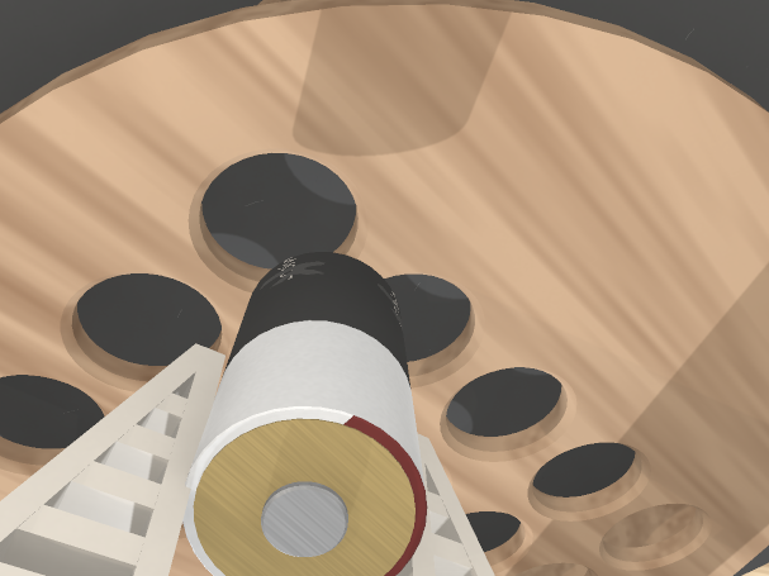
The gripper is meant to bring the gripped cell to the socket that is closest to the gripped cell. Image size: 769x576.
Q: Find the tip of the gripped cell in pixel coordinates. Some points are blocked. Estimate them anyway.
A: [323, 324]

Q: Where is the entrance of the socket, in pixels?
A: [279, 227]

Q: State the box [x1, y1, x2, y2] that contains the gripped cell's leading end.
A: [246, 251, 400, 392]

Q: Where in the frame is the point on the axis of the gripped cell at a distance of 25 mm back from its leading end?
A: [316, 398]

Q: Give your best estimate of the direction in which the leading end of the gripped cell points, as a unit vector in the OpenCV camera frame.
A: [-0.04, -0.34, 0.94]

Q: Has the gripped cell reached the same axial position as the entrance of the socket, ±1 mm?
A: No

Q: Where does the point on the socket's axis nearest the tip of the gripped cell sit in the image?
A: [278, 277]

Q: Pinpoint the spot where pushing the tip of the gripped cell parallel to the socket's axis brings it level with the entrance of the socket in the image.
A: [321, 273]

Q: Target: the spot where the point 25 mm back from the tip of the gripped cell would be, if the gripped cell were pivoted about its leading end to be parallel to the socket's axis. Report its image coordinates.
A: [329, 440]

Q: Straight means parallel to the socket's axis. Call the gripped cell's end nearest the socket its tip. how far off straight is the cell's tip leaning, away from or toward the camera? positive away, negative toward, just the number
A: +17.3°

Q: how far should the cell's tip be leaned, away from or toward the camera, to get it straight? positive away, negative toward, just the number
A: -17.3°

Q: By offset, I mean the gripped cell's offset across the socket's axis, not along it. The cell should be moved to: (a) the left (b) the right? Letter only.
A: a

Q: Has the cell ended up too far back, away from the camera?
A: Yes

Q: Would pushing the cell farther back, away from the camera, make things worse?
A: Yes

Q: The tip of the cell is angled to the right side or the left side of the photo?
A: It is angled to the right side.

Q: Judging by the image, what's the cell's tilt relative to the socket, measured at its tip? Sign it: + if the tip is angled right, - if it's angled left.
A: 4.2°
